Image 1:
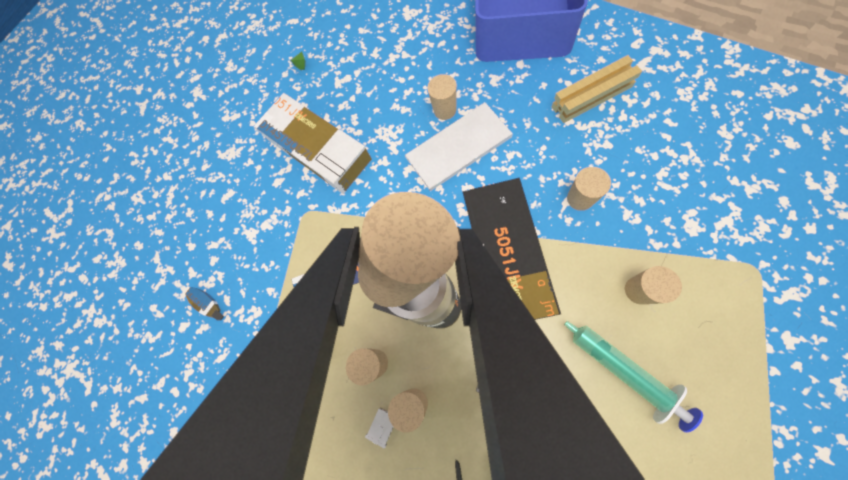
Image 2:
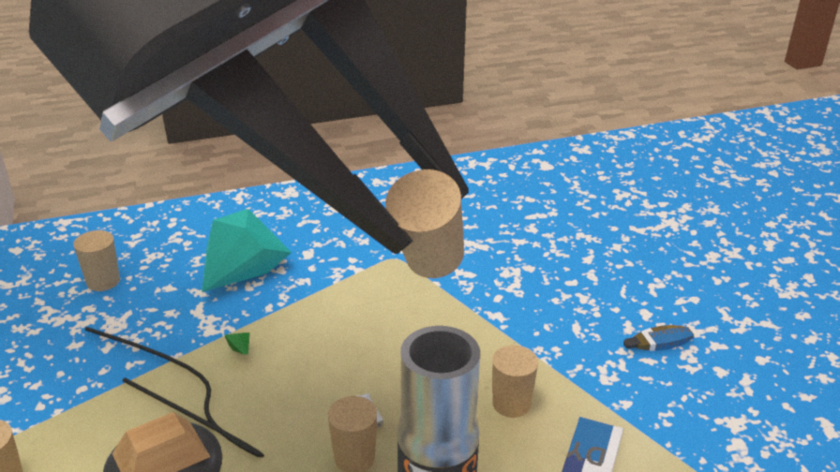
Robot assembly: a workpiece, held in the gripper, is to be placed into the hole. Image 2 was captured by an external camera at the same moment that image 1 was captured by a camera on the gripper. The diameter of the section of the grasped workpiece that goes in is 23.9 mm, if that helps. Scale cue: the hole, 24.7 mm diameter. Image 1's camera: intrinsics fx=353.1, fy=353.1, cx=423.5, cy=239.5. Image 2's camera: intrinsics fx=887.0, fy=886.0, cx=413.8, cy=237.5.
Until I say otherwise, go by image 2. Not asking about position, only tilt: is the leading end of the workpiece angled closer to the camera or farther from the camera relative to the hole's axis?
Farther
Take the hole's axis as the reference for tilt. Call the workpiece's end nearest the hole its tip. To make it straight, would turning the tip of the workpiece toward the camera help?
Yes
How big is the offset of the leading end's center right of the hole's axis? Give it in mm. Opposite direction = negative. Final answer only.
-3
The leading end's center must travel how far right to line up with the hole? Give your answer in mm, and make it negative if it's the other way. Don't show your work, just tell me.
3
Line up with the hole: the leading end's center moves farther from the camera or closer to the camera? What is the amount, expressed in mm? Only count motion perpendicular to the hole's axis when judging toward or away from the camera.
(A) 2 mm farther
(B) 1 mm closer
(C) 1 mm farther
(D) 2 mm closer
D
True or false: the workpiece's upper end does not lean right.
true
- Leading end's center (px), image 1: x=390, y=275
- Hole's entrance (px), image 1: x=412, y=284
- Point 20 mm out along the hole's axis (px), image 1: x=404, y=277
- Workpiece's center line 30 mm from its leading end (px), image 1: x=409, y=240
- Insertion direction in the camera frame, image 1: [0.14, 0.26, 0.95]
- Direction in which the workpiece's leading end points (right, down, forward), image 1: [-0.25, 0.39, 0.89]
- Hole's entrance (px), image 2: x=440, y=351
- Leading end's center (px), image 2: x=434, y=252
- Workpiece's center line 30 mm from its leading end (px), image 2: x=424, y=205
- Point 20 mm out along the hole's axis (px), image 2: x=441, y=311
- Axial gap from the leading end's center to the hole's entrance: 46 mm
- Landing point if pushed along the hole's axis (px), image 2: x=432, y=347
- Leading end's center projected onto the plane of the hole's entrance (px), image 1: x=413, y=291
